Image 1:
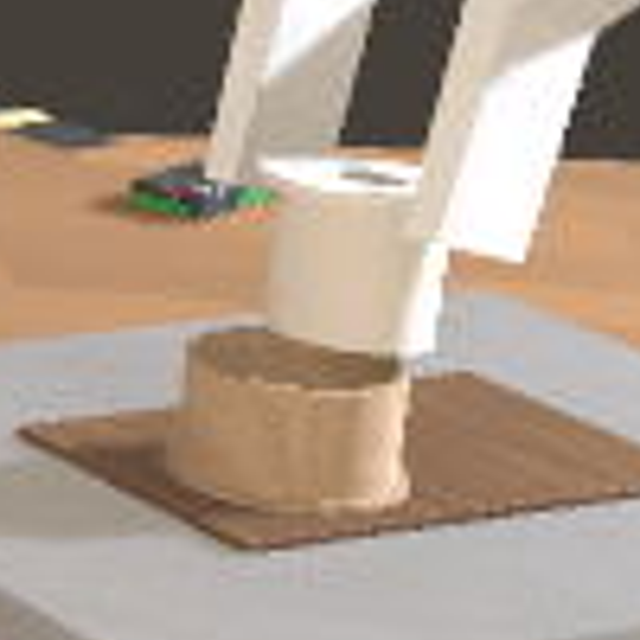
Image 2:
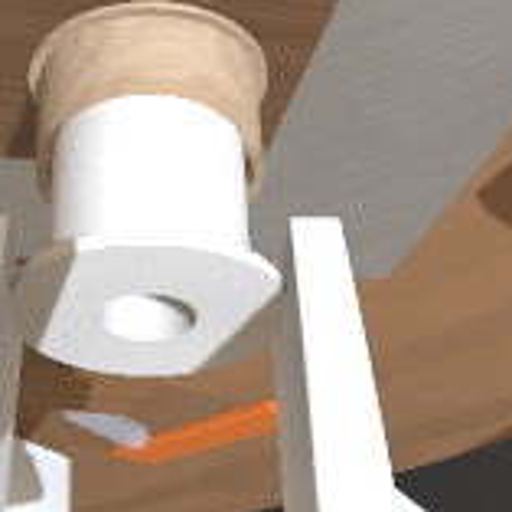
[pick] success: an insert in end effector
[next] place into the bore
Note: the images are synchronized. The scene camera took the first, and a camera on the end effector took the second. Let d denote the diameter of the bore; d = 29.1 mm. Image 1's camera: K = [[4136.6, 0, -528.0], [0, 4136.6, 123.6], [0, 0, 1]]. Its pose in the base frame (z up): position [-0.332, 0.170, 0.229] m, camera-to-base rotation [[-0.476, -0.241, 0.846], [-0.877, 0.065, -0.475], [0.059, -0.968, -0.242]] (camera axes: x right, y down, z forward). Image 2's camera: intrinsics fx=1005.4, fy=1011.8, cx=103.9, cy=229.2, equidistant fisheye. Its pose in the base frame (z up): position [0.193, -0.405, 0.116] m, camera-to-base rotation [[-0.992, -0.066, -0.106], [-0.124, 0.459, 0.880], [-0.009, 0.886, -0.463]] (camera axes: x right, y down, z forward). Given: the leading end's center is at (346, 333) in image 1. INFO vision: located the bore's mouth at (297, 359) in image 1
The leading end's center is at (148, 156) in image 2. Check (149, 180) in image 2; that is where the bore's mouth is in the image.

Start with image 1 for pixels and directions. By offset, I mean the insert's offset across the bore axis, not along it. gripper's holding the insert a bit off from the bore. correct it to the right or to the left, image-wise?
to the left
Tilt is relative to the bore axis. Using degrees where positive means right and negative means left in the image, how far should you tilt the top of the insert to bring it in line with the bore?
-2°
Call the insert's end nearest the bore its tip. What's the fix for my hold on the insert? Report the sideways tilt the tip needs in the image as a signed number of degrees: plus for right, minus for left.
2°
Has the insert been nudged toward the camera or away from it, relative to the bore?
Away from it
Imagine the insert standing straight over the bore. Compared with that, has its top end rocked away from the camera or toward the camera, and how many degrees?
Away from the camera, 4 degrees.
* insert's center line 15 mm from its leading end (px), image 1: (360, 245)
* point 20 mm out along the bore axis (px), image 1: (310, 242)
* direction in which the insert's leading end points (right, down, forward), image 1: [-0.11, 0.98, 0.18]
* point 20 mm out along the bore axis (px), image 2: (151, 297)
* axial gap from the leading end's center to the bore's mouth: 2.8 mm
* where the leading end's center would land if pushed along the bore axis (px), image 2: (148, 139)
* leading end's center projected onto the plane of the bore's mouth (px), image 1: (344, 349)
